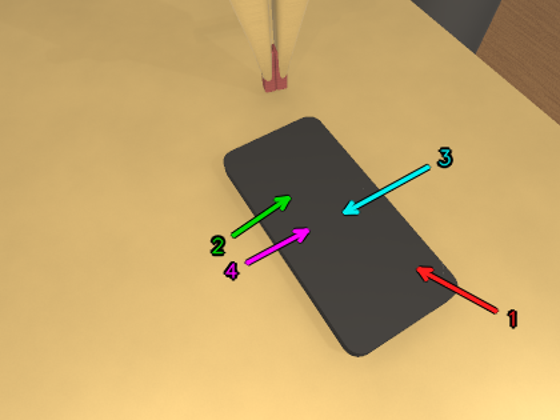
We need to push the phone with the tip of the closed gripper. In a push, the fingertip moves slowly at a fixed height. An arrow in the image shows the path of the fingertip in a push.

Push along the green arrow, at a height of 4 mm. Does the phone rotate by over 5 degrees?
Yes

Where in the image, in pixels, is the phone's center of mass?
[330, 221]

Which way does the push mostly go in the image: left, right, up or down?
right

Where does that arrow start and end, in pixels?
From [233, 235] to [288, 198]
